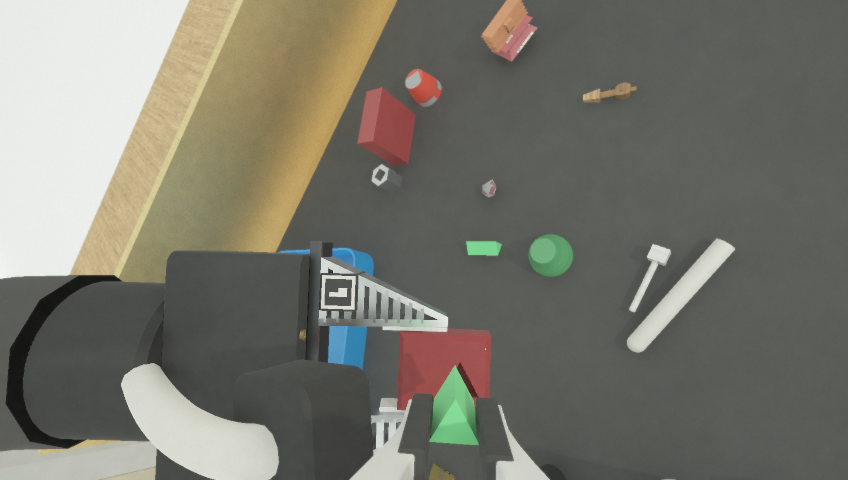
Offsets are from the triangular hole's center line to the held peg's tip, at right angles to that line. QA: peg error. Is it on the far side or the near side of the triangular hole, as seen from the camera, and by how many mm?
Near side, 9 mm
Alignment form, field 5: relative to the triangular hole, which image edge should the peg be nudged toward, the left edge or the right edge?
Right edge
